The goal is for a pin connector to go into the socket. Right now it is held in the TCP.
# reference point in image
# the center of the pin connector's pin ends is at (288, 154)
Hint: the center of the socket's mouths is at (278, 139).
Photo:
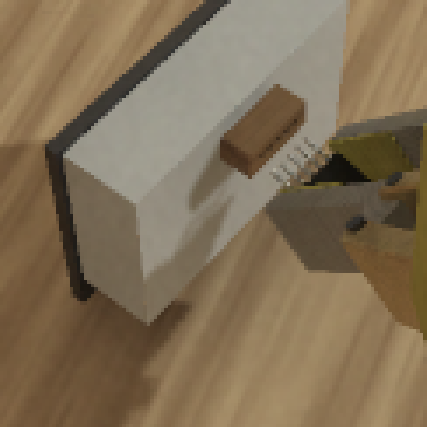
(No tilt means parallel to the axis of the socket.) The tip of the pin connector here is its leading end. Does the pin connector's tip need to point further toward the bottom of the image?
Yes
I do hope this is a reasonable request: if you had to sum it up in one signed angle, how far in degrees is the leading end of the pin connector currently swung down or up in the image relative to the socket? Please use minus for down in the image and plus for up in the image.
+9°
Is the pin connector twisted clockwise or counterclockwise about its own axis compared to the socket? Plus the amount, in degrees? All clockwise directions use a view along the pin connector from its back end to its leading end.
Can't tell exactly from this view: somewhere between 19° clockwise and 10° counterclockwise. I'd look again from closer, or from another side.
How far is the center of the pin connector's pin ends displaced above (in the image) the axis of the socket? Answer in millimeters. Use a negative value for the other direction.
-2.0
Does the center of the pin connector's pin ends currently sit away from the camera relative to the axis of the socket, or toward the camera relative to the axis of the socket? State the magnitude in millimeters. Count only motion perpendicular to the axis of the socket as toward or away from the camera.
Can't tell exactly from this view: somewhere between 1.0 mm away and 12.0 mm away. A closer look or another angle would help.
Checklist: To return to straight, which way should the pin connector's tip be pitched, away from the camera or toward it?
The tip should be pitched 17° away from the camera.
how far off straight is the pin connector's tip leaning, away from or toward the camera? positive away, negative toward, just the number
-17°
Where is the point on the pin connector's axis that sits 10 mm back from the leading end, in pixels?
(317, 179)
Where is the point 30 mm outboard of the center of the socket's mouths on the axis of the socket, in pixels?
(373, 198)
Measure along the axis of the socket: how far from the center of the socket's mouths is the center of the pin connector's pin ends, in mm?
3.4 mm
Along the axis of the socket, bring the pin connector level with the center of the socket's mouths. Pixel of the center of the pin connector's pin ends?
(278, 148)
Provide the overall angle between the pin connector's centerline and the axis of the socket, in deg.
20°
